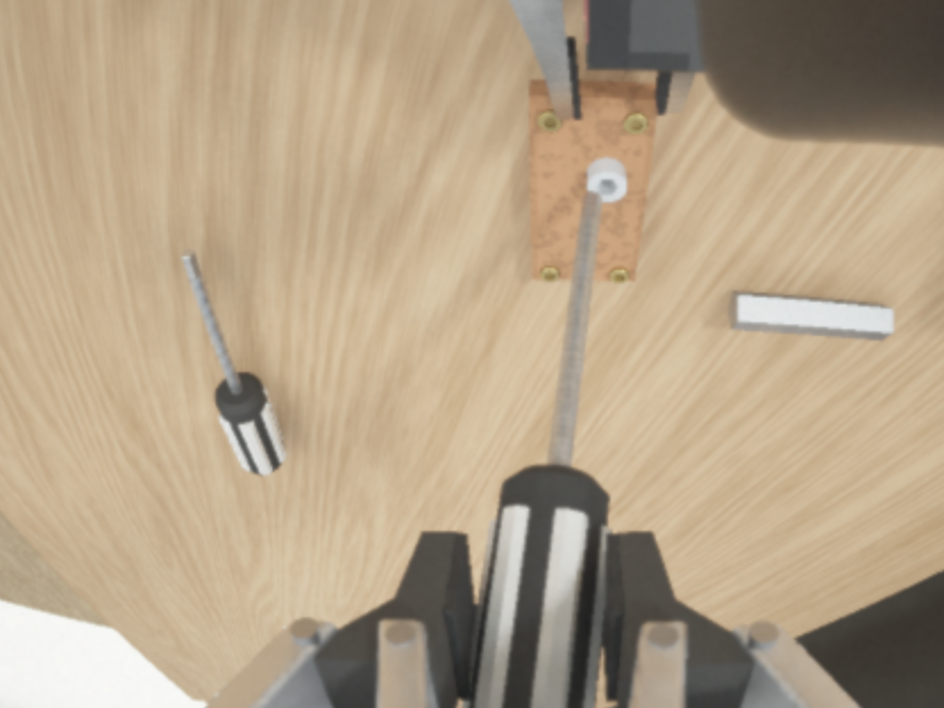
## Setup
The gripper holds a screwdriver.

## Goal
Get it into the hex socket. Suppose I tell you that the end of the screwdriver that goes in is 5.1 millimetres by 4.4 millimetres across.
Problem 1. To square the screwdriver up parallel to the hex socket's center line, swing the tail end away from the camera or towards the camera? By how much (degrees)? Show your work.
If it were straight, the screwdriver would be seen about 39° from end-on
It's seen about 45° from end-on
Its tail end leans 45 - 39 = 6° away from the camera, so its leading end points towards the camera
Final answer: Towards, 6°

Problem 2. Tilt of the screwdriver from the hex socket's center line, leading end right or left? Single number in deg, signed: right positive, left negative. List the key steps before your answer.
Leading end at (592, 196)
50 mm back along its center line: (572, 360)
If it were straight, that would be at (598, 348)
The difference has a component of 27.1 px left
At about 4.71 px/mm, that's 27.1 / 4.71 = 5.8 mm
Its tail end leans asin(5.8 / 50) = 7° that way, so its leading end points right
Final answer: 7

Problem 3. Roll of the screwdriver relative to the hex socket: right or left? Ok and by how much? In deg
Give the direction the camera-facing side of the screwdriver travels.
Unclear from this view: probably between 28° left and 8° right. A closer look or another angle would help.
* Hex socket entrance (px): (607, 187)
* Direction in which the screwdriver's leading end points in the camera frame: [0.11, -0.90, 0.42]
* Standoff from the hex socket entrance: 3.3 mm
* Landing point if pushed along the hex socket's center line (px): (592, 188)
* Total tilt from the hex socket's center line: 8°
